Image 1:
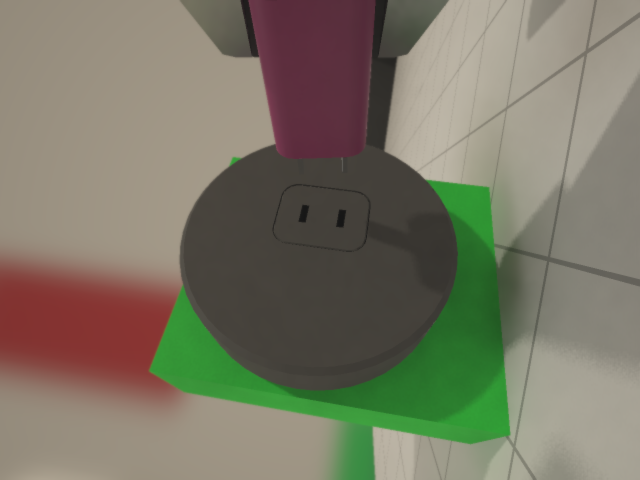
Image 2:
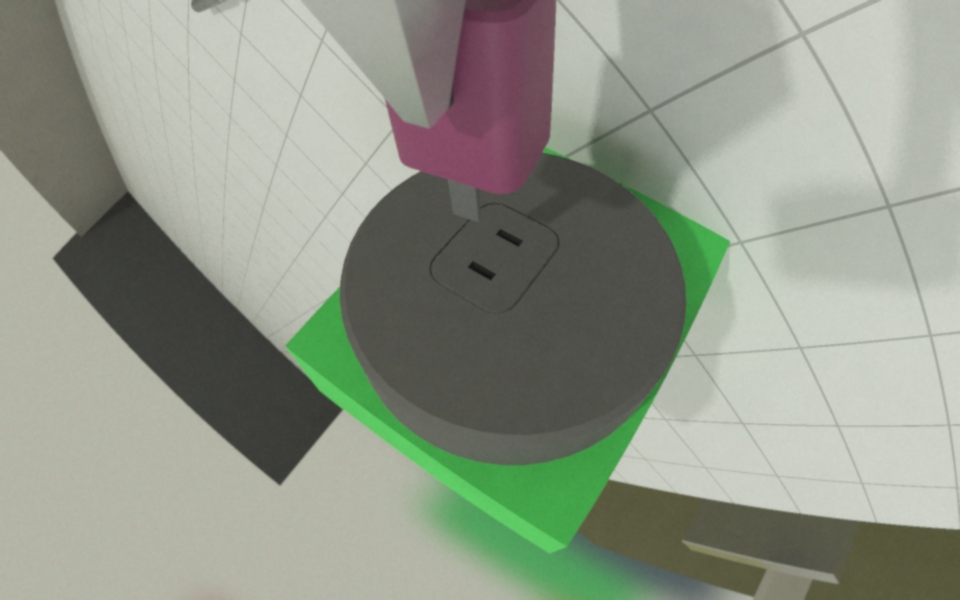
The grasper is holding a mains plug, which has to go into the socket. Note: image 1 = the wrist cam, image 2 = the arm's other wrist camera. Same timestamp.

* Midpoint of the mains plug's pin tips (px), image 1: (323, 166)
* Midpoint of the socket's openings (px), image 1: (322, 215)
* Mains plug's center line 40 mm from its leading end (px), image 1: (315, 32)
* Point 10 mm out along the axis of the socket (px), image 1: (322, 197)
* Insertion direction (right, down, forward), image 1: [0.01, 0.53, 0.85]
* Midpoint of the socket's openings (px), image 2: (495, 253)
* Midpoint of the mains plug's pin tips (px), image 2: (479, 196)
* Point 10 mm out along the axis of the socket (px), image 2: (496, 229)
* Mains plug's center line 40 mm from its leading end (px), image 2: (465, 47)
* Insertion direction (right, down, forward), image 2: [0.01, 0.51, 0.86]
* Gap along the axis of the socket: 0.0192 m
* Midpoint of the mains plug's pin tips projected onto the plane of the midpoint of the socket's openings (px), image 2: (480, 246)
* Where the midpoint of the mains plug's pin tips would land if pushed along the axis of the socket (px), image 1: (323, 205)
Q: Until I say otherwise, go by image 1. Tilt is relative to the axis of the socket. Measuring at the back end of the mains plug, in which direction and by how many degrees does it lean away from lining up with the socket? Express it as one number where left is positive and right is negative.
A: +2°
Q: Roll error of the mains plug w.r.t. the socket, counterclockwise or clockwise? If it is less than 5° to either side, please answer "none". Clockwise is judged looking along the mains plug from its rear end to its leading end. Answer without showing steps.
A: Counterclockwise
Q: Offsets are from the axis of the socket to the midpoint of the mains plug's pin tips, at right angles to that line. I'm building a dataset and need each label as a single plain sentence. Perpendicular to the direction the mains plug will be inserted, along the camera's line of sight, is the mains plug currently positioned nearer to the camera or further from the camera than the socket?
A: It is positioned further from the camera.
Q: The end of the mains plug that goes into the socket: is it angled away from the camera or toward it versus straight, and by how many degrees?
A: Toward the camera, 2°
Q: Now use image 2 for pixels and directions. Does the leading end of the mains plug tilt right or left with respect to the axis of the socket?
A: Right
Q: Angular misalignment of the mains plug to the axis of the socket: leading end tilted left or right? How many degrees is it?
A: Right, 3°
